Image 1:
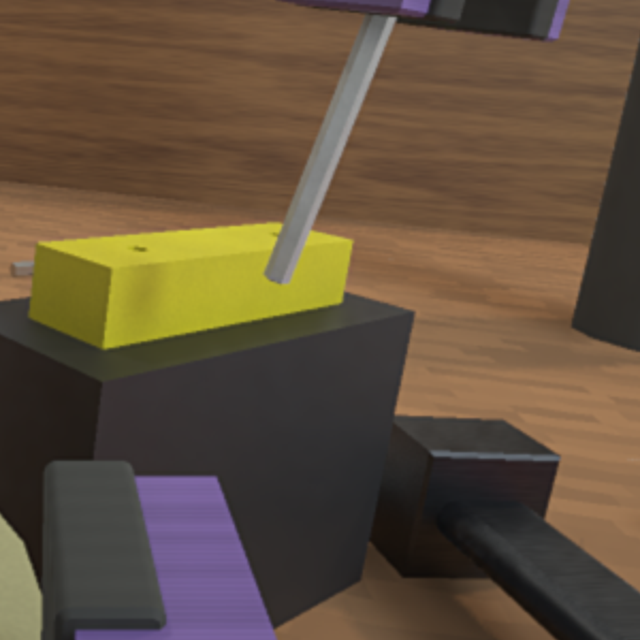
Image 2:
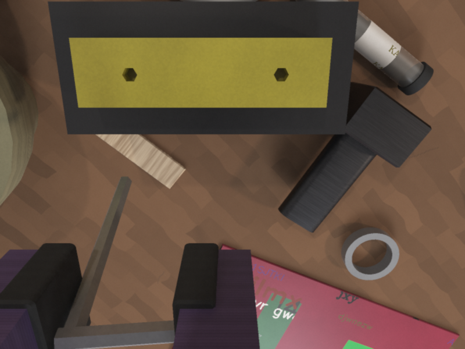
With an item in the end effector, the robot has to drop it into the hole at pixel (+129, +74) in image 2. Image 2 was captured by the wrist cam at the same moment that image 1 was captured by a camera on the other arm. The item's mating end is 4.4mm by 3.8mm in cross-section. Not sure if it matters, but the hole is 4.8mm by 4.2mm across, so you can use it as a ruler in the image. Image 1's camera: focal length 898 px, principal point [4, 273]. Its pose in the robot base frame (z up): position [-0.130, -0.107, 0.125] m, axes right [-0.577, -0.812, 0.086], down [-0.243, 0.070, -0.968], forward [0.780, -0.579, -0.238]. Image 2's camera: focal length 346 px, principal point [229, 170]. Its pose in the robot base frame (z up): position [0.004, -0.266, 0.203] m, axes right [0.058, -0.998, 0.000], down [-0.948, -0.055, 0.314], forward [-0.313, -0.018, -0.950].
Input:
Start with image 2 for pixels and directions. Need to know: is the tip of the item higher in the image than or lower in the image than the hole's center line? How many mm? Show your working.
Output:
Tip at [125, 181], hole at [129, 74]
Gap along the axis ≈ 2.7 mm
Pushed straight in, it lands at [127, 178]
Its miss has a component of 103.9 px toward the bottom of the picture
Scale that way ≈ 2.96 px/mm
Offset = 103.9 / 2.96 = 35.1 mm
Answer: lower, 35.1 mm
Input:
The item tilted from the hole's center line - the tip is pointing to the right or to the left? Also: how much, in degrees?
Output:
left, 5°
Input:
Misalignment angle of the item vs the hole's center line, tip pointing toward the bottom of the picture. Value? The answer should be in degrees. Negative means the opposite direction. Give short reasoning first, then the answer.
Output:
Tip at [125, 181]
50 mm back along its center line: [84, 298]
If it were straight, that would be at [56, 263]
The difference has a component of 38.0 px toward the bottom of the picture
At about 4.06 px/mm, that's 38.0 / 4.06 = 9.4 mm
Its back end leans asin(9.4 / 50) = 11° that way, so its tip points toward the top of the picture
Answer: -11
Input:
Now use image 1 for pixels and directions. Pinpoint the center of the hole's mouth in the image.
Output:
[137, 248]
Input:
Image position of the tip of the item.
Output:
[275, 280]
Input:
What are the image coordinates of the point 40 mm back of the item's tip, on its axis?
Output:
[368, 46]
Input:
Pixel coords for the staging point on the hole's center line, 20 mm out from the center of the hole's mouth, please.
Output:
[149, 150]
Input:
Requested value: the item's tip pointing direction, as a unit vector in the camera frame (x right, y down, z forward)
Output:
[-0.27, 0.91, 0.32]
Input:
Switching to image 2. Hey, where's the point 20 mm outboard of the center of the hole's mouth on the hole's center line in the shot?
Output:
[108, 78]
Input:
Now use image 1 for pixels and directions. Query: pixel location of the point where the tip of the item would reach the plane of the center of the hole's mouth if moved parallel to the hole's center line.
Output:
[273, 295]
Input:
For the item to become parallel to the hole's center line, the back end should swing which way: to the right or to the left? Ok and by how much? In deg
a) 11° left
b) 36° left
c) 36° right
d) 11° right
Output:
a
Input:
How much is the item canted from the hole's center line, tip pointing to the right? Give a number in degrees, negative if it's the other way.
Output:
-11
